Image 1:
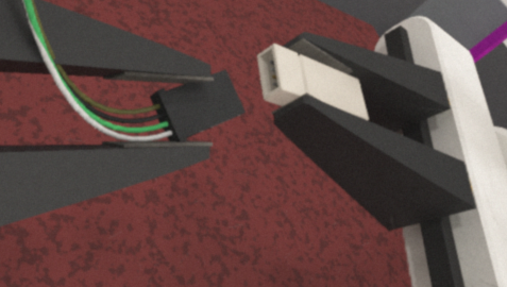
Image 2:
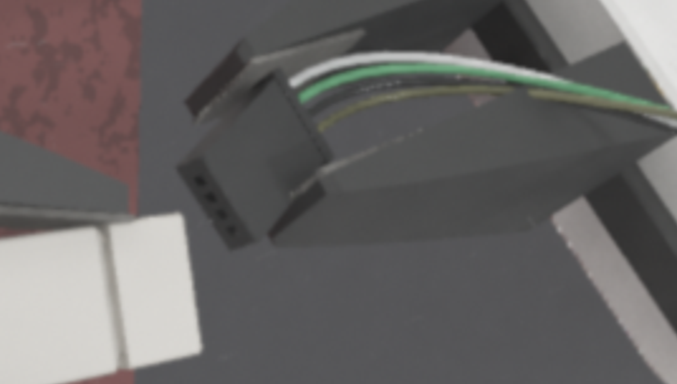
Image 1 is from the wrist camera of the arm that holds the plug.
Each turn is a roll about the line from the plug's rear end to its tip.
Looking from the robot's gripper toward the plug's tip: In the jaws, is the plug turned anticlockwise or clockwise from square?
Anticlockwise

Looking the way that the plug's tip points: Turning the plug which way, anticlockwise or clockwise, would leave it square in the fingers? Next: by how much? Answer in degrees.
Clockwise, 16°

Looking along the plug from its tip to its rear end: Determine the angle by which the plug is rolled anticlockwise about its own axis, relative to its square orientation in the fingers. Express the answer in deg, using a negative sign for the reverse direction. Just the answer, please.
-16

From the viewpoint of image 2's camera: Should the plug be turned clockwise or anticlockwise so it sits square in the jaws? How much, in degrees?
Anticlockwise, 16°
